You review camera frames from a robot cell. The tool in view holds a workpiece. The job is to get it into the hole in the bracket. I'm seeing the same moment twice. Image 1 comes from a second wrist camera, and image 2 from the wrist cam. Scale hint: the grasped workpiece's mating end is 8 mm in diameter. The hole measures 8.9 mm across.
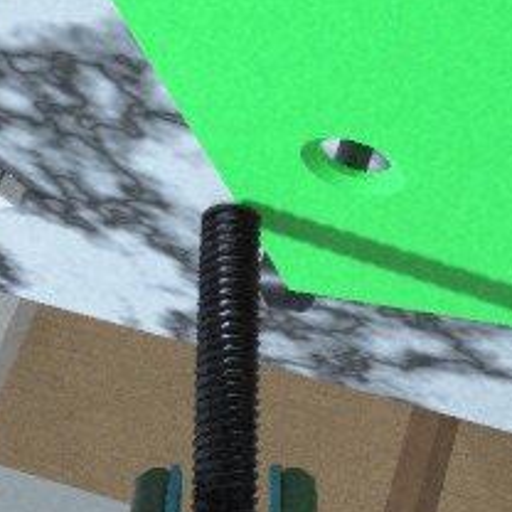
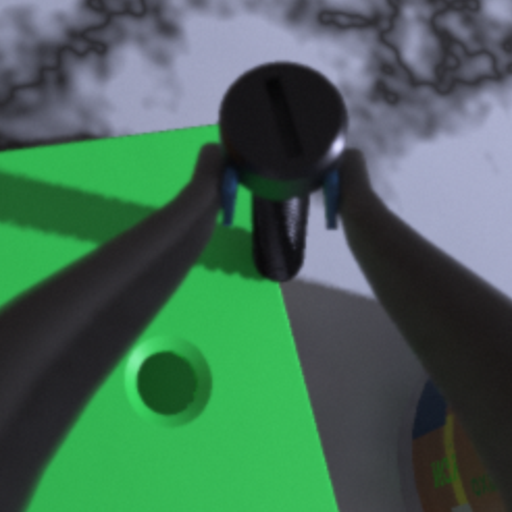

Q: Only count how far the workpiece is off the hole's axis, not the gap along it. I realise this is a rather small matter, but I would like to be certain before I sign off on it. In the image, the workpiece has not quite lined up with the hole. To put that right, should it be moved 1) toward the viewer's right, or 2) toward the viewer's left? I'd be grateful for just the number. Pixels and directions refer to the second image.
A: 2

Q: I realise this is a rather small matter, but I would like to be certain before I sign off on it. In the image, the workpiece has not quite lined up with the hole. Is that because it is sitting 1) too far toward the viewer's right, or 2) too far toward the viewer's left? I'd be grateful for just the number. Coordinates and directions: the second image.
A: 1

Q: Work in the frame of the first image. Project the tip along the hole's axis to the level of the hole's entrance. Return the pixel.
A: (233, 207)

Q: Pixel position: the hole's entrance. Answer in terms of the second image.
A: (168, 380)

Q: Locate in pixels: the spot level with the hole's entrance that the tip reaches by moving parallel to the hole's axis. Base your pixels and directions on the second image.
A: (275, 260)

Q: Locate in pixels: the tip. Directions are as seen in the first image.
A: (230, 215)

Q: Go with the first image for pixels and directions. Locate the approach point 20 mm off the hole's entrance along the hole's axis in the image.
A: (300, 322)

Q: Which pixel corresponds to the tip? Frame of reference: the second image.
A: (278, 258)

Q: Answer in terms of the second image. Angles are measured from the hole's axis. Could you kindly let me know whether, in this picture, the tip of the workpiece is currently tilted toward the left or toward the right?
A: The tip is tilted toward the right.

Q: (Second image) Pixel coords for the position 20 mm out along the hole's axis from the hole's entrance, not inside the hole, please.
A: (207, 345)

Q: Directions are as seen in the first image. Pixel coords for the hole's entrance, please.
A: (352, 167)

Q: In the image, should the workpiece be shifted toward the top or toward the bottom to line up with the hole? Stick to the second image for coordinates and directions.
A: Toward the bottom

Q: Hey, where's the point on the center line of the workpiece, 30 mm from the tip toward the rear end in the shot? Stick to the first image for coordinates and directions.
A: (225, 446)

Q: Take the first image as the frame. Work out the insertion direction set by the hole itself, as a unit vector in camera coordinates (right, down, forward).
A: [0.30, -0.81, 0.50]

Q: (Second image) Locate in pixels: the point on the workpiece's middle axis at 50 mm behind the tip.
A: (283, 121)

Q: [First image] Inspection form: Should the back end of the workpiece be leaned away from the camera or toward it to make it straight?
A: The back end should be leaned 3.3° away from the camera.

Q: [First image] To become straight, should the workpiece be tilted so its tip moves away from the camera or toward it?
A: It should be tilted so its tip moves toward the camera.
